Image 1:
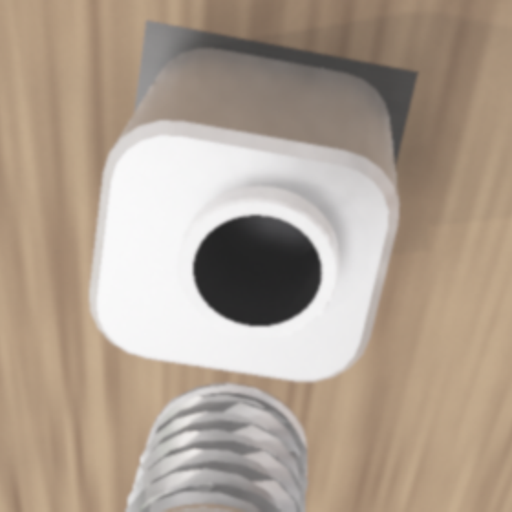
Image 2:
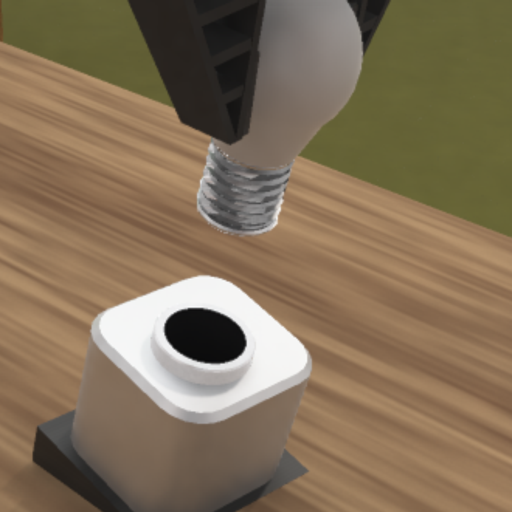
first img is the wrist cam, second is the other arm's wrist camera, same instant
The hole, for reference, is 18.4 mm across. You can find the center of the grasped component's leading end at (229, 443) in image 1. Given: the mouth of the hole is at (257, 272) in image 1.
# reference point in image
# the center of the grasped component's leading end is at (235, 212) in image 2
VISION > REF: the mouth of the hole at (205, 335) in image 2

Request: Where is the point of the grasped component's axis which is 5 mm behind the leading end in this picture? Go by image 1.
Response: (223, 479)
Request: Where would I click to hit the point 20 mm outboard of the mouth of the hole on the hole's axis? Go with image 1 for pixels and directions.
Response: (241, 362)
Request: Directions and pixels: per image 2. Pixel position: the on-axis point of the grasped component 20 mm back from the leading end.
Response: (258, 128)
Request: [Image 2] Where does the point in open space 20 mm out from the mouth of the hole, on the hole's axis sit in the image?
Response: (224, 263)
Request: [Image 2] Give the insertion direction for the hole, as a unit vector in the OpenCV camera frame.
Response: [-0.23, 0.70, 0.67]
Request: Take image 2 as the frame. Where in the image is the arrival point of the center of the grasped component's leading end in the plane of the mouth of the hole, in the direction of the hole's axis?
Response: (203, 334)
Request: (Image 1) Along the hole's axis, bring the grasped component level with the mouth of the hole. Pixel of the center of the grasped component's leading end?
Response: (259, 275)
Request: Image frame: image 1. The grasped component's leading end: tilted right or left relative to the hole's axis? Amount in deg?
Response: left, 0.2°
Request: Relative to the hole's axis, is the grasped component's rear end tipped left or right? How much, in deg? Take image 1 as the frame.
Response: right, 0.2°
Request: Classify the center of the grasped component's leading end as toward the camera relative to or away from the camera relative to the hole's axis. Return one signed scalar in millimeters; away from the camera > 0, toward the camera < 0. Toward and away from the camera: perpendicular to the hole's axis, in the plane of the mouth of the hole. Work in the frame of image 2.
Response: 0.0
